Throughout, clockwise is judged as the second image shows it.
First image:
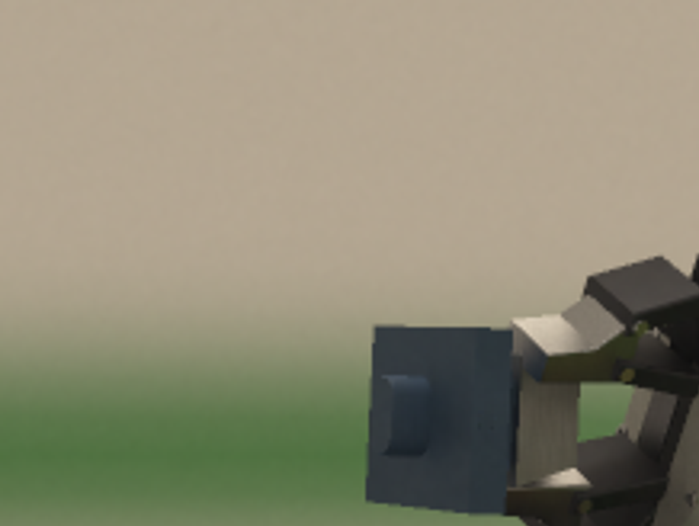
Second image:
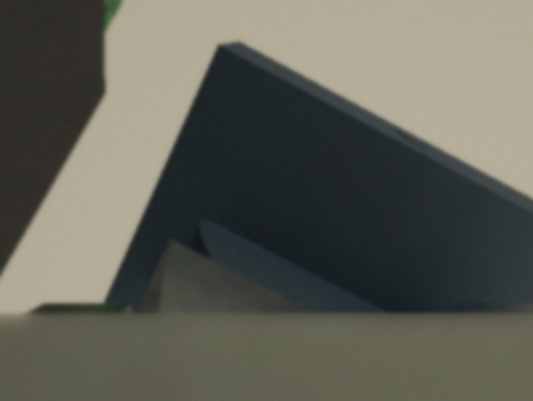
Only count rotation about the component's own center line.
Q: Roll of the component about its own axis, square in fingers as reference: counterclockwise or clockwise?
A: Clockwise

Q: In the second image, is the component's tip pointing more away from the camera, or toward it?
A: Away

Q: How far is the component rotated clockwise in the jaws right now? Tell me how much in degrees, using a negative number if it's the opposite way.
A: 27
